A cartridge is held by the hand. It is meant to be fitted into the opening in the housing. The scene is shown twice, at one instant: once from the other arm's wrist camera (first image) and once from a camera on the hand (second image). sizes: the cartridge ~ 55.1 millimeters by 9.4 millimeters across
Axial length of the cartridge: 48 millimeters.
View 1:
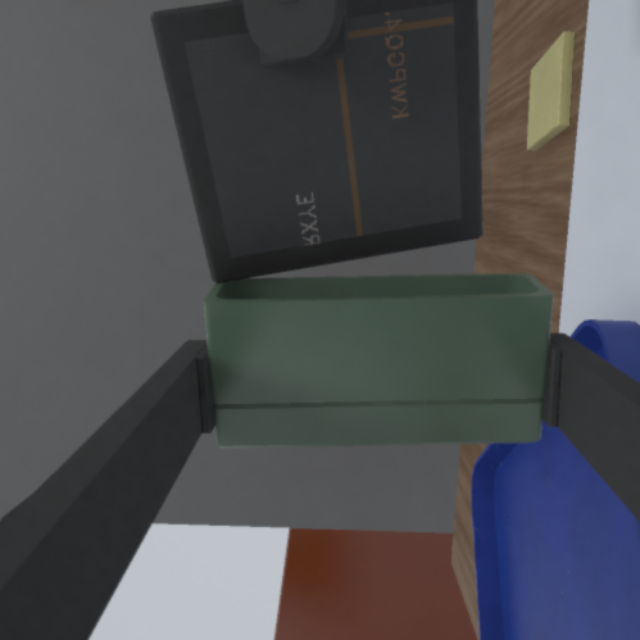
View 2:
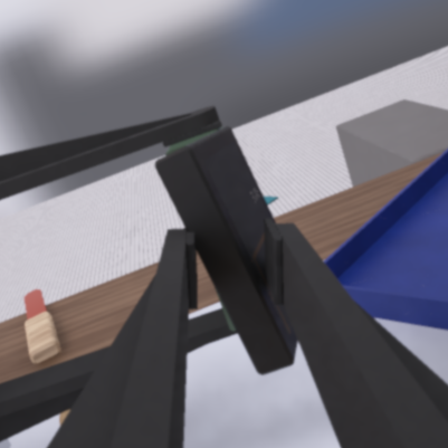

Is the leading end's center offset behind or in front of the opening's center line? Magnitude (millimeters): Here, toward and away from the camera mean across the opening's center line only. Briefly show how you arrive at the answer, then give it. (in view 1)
View 1: leading end at (347, 253), opening at (376, 286)
View 2: leading end at (255, 215), opening at (225, 238)
Let g be the gap along the axis, d the offset away from view 1's camera, and s the offset to the right in view 1
s ≈ -5.6 mm
In view 1 it looks 6.7 mm out along the axis: 0.97 g + 0.26 d + 0.01 s = 6.7
In view 2 it looks 8.8 mm across the axis (right is positive): 0.94 d + 0.35 s = 8.8
Solving: g = 3.9 mm, d = 11.4 mm
Answer: 11.4 mm behind
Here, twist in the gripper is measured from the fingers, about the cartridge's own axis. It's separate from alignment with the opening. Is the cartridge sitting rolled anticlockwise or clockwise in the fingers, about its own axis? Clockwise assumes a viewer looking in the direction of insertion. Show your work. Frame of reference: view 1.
Across its leading end, its midline runs from (216, 276) to (474, 232)
Square in the fingers, that would run from (227, 256) to (480, 251)
So it's rolled about 24° anticlockwise
Answer: anticlockwise
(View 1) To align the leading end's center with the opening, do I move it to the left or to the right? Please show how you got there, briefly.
Leading end at (347, 253), opening at (376, 286)
Gap along the axis ≈ 3.9 mm
Pushed straight in, it lands at (347, 272)
Its miss has a component of 28.6 px to the left
Scale that way ≈ 5.07 px/mm
Offset = 28.6 / 5.07 = 5.6 mm
Answer: right
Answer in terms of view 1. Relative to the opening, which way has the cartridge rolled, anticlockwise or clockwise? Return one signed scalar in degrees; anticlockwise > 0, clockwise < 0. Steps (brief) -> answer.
Across its leading end, its midline runs from (216, 276) to (474, 232)
Matched to the opening, that would run from (217, 269) to (479, 237)
So it's rolled about 8° anticlockwise
Answer: 8
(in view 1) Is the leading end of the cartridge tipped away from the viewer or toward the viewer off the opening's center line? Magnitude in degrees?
9° away
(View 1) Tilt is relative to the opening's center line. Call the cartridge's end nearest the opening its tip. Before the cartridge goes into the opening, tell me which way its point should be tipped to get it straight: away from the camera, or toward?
Toward
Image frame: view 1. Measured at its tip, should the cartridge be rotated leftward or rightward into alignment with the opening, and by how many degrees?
Leftward, 6°
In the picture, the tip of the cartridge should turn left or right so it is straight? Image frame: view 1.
left
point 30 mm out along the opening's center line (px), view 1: (375, 119)
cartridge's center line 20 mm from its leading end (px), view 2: (245, 232)
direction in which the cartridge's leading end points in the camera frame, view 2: [0.23, -0.25, 0.94]
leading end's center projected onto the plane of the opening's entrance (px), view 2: (255, 211)
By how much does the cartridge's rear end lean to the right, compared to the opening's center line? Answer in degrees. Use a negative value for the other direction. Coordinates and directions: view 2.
-10
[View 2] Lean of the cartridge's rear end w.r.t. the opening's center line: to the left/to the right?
left
